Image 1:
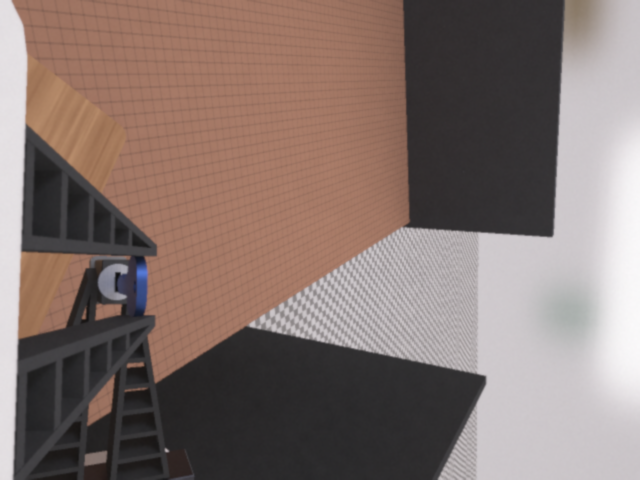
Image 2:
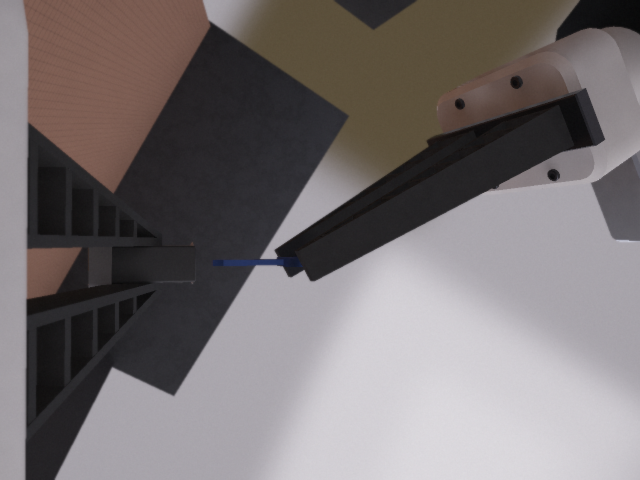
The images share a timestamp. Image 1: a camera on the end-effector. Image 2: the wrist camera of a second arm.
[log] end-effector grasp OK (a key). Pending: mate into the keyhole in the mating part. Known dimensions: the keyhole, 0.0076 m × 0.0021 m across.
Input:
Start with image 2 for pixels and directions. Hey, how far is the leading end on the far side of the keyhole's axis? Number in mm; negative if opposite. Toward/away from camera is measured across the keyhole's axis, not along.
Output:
0.0
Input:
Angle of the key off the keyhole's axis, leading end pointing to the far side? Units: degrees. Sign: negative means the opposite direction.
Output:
0
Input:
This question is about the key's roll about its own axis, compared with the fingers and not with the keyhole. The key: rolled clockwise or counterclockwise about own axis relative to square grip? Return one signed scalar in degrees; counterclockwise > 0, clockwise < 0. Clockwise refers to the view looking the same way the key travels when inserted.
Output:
0
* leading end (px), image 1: (120,282)
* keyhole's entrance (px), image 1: (117,282)
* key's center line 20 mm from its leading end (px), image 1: (129,284)
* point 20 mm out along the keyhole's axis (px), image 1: (126,283)
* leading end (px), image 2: (212,262)
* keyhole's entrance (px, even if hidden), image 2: (191,262)
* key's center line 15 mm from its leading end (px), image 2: (256,262)
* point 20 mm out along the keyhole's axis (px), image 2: (252,262)
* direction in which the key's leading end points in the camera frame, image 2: [-0.92, 0.00, -0.39]
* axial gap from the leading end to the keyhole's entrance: 6.5 mm
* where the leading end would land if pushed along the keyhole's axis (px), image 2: (191,263)
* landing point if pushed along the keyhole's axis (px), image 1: (117,281)
